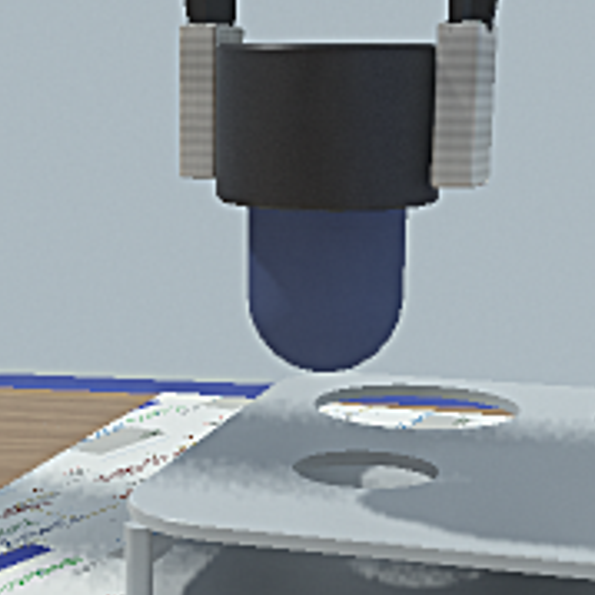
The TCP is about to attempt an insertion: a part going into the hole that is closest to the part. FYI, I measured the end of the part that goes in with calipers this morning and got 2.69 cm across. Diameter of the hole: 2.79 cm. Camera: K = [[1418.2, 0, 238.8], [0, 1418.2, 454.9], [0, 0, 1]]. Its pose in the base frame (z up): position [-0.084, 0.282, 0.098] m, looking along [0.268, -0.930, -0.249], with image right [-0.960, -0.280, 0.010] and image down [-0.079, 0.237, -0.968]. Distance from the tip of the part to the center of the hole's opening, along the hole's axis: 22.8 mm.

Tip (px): (323, 369)
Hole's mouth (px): (365, 468)
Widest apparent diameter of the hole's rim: 145 px
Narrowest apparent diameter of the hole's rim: 37 px
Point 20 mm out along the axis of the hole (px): (369, 366)
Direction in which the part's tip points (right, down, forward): [0.00, 0.96, 0.29]
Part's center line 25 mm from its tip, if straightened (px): (327, 225)
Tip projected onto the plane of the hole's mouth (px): (320, 494)

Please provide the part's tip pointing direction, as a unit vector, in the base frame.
[0.00, -0.04, -1.00]

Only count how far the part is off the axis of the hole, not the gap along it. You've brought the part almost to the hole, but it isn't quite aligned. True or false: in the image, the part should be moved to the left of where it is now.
False

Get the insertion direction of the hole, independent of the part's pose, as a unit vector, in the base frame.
[0.00, 0.00, -1.00]

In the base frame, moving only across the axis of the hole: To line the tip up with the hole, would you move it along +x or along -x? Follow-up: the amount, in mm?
4.2 mm -x

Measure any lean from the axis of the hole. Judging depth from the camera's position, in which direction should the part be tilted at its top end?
Away from the camera's position

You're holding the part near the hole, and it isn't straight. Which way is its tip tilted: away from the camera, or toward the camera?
away

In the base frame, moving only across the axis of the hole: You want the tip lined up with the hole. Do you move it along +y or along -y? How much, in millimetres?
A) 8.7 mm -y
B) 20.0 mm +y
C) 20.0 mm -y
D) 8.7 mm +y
C

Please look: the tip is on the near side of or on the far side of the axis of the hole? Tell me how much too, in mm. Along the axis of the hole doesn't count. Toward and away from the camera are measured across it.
Hard to tell from this view: probably between 26.0 mm to the near side and 15.0 mm to the near side. A closer look or another angle would help.

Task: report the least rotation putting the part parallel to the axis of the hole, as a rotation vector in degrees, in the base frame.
[2, 0, 0]

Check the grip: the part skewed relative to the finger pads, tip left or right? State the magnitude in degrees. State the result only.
0.4° left
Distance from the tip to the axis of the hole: 20.4 mm
